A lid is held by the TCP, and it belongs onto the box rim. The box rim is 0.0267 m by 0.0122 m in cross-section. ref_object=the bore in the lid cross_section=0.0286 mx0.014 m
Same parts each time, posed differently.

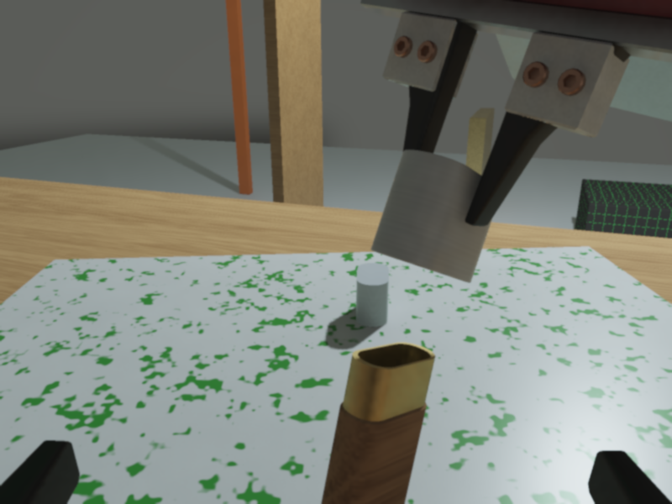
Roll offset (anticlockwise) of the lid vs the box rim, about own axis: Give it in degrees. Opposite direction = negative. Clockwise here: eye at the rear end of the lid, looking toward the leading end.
0
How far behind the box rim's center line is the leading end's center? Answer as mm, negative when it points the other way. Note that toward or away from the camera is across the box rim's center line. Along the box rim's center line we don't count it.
+1.0
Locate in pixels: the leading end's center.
(421, 267)
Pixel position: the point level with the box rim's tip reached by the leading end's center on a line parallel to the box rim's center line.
(403, 355)

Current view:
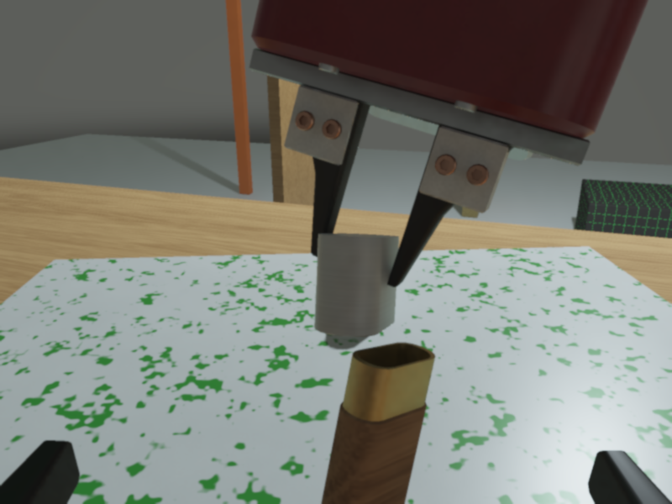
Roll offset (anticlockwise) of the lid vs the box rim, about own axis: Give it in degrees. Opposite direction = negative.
+25
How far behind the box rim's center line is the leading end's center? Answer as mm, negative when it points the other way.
+10.9
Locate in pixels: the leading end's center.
(356, 325)
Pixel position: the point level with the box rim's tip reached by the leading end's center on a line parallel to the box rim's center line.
(354, 332)

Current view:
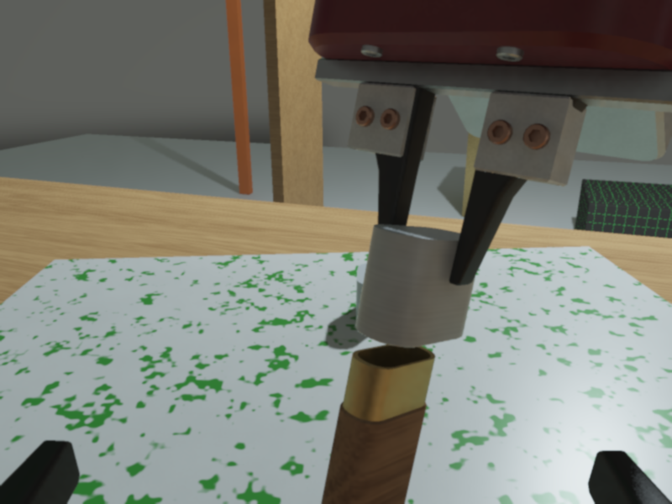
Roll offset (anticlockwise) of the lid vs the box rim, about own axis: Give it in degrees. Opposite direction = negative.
-1
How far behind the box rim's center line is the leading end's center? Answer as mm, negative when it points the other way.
-2.0
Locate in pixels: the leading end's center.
(410, 330)
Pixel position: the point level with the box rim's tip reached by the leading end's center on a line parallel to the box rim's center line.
(404, 359)

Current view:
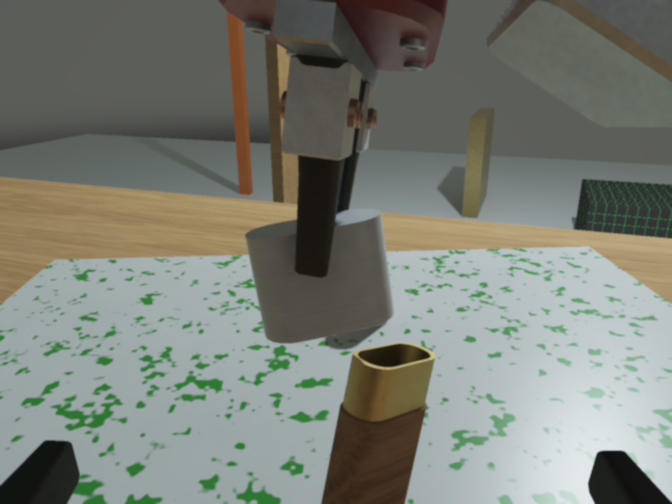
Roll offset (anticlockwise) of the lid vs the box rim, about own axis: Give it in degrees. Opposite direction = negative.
-35
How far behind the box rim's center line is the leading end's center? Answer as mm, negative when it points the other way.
-6.8
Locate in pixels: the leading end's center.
(329, 322)
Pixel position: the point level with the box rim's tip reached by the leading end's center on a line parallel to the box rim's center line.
(324, 349)

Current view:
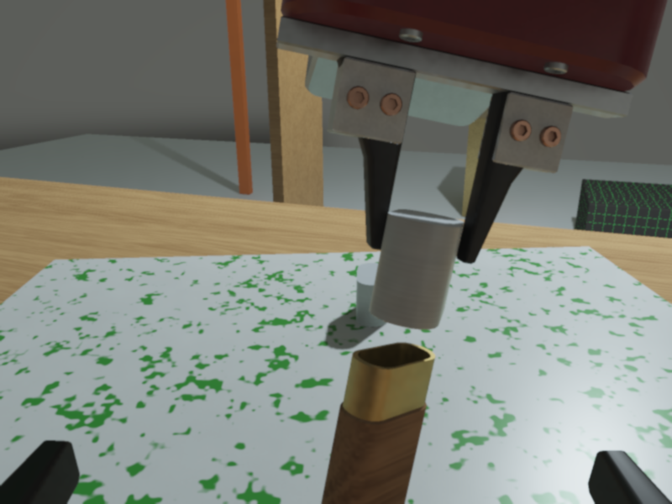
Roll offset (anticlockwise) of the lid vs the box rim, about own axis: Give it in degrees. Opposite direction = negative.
+29
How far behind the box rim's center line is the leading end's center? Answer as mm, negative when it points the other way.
+5.6
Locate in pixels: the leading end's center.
(408, 310)
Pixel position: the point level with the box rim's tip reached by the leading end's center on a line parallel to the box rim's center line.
(400, 348)

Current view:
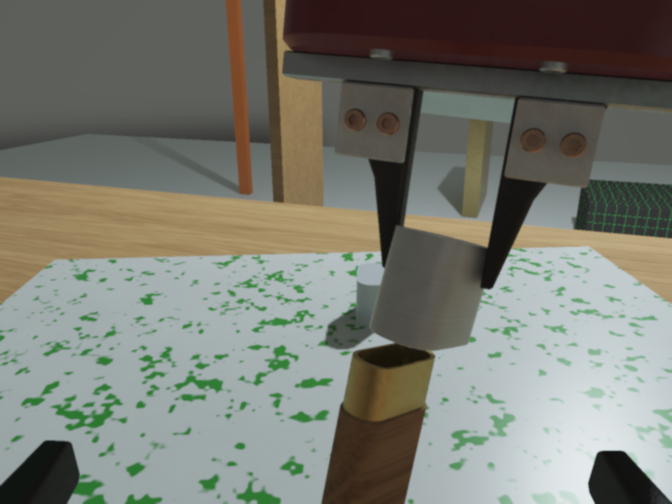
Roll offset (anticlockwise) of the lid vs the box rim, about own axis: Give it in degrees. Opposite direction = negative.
+7
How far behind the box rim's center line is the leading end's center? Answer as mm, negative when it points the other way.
-3.1
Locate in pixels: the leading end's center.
(420, 335)
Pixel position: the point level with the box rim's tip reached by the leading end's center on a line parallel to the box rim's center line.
(414, 363)
